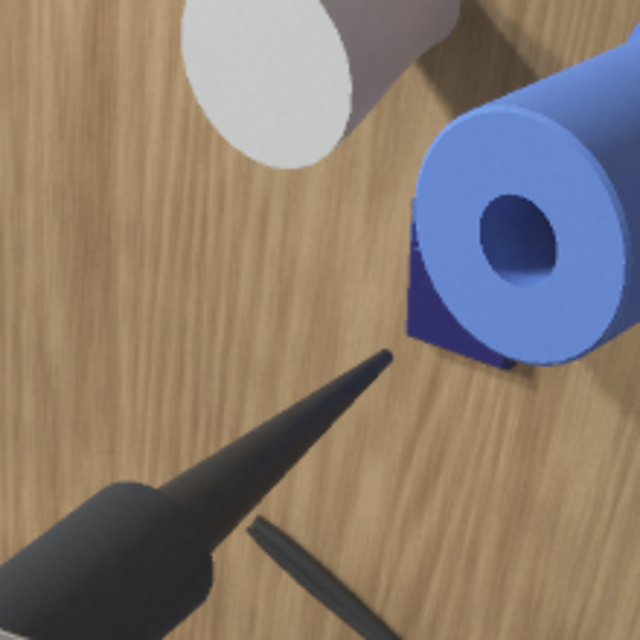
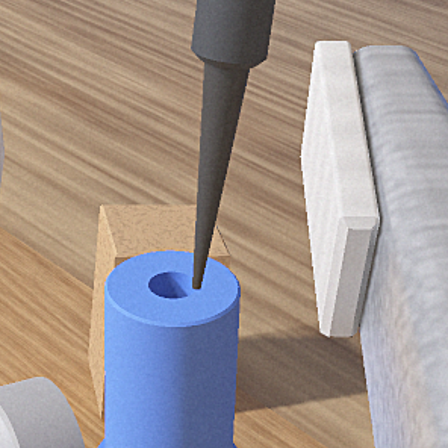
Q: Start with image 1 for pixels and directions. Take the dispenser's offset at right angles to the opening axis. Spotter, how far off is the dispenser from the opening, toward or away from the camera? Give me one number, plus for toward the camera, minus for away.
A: -11.4 mm
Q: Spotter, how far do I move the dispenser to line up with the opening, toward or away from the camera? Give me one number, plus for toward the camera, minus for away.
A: +11.4 mm
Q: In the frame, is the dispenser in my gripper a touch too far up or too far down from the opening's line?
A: down
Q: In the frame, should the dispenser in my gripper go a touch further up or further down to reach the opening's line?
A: up
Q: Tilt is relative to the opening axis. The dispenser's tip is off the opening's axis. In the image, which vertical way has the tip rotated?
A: Up
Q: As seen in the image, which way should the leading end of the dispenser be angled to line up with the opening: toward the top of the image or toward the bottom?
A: bottom
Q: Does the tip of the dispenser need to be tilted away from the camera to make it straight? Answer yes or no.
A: no
